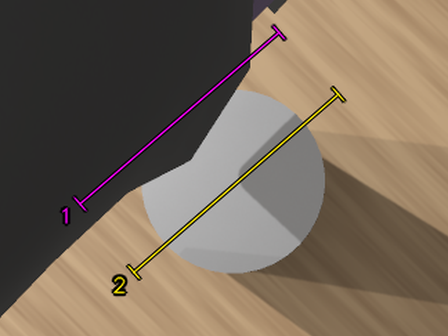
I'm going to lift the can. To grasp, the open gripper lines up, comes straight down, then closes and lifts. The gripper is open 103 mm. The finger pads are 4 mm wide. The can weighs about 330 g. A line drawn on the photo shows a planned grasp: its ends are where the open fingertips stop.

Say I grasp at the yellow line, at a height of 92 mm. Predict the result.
It's held firmly, and lifts cleanly.
